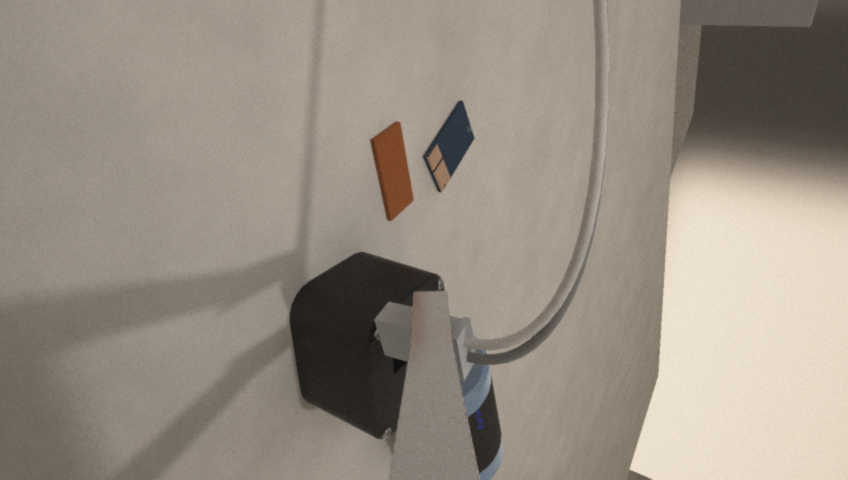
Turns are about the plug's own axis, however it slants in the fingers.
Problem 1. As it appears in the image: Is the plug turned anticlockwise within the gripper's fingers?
Yes
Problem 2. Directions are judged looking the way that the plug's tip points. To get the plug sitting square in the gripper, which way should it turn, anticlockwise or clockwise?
Clockwise
